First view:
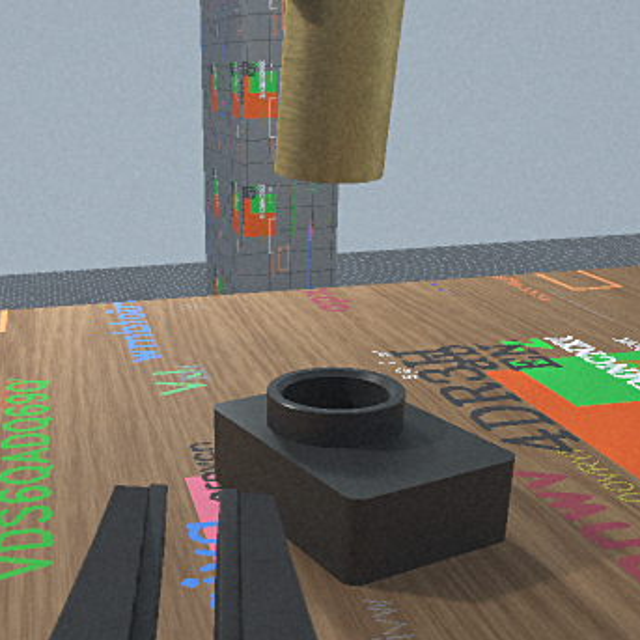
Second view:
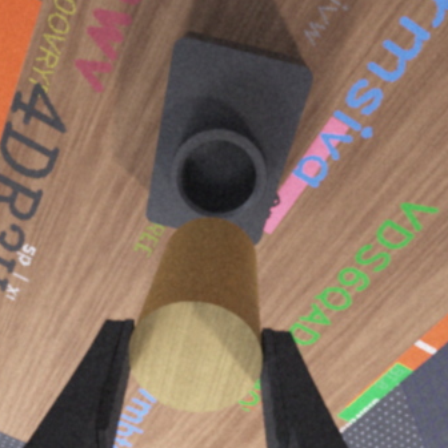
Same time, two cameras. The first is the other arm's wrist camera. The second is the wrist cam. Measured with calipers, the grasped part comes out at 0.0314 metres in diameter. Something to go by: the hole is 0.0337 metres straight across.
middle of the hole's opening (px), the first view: (335, 388)
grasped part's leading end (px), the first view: (328, 172)
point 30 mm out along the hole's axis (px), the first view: (339, 295)
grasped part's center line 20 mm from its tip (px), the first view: (335, 99)
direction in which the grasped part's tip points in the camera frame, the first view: [-0.02, 0.88, 0.47]
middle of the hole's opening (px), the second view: (218, 179)
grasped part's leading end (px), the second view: (209, 261)
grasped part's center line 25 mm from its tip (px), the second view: (204, 295)
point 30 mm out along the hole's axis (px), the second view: (213, 206)
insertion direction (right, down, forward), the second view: [0.10, -0.56, 0.82]
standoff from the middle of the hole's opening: 66 mm
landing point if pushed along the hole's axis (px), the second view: (219, 190)
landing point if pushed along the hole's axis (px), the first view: (321, 385)
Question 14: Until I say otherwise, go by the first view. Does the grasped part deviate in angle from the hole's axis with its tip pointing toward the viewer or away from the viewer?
away
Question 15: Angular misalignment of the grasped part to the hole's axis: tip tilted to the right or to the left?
left
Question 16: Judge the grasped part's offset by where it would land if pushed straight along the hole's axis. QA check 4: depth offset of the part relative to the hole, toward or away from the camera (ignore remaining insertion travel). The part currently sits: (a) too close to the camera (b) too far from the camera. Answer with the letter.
b
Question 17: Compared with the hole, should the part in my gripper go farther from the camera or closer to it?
It should go closer to the camera.
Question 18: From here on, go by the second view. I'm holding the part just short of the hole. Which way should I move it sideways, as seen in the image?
Left.
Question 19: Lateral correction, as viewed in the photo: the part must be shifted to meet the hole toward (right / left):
Left
